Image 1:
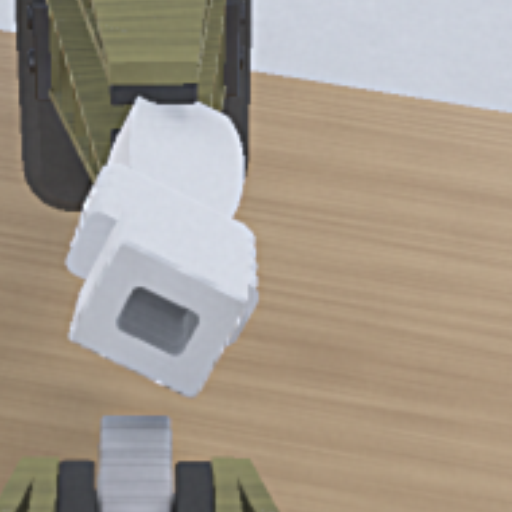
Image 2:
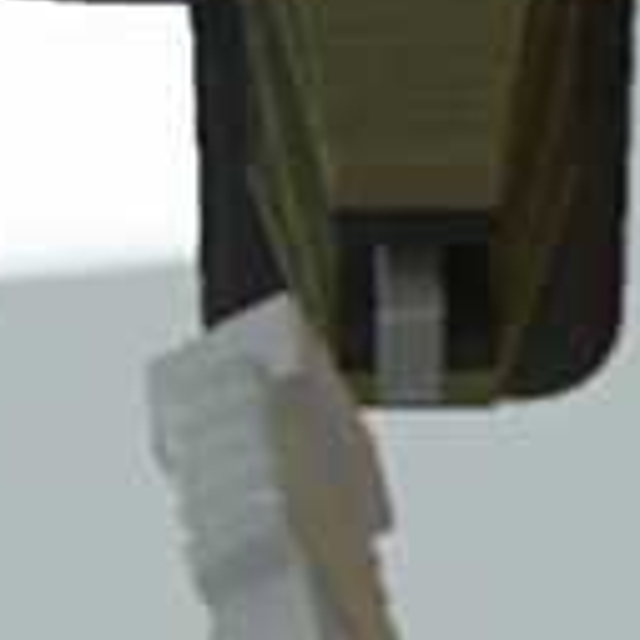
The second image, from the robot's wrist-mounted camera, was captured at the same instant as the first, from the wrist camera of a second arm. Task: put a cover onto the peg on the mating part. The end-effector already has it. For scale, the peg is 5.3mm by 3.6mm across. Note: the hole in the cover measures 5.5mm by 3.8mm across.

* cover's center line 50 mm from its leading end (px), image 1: (177,154)
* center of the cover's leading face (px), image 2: (260,403)
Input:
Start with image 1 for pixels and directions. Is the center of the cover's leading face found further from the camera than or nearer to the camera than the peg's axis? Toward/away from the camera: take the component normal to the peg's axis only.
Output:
nearer
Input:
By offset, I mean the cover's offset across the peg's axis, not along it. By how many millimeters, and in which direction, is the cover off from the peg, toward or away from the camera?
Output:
8 mm toward the camera
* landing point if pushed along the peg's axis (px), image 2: (262,385)
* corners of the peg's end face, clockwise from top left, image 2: (377,314), (443,313), (443,401), (378,402)
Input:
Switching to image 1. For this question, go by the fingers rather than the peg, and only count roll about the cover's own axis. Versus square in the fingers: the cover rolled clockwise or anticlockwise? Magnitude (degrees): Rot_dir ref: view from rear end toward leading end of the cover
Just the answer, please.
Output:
anticlockwise, 26.8°
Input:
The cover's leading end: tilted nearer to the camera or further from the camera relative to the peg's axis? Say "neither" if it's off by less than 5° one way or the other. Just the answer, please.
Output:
nearer
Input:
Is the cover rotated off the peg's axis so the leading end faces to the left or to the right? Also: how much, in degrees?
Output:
left, 3.0°
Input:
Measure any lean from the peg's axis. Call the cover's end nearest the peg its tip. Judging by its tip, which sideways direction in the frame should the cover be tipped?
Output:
Right
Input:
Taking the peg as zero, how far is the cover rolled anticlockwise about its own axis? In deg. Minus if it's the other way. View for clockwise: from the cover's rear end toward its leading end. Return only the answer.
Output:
26.1
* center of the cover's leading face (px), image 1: (157,321)
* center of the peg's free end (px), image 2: (410,358)
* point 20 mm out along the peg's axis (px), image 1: (136,308)
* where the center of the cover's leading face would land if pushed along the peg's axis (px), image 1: (158,337)
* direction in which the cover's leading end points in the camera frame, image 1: [-0.05, 0.31, -0.95]
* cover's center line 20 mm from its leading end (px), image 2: (294,592)
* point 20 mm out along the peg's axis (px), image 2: (411,521)
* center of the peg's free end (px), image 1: (135,433)
